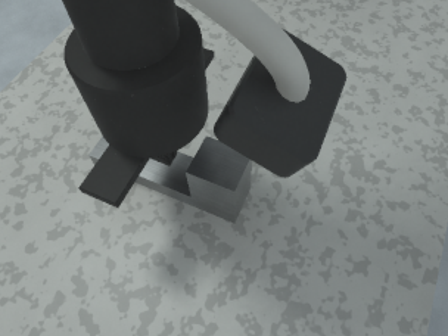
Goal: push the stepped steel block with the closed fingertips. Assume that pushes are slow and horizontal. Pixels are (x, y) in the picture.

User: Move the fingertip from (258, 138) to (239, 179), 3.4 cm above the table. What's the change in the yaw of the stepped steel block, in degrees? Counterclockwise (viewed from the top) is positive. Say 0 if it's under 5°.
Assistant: -21
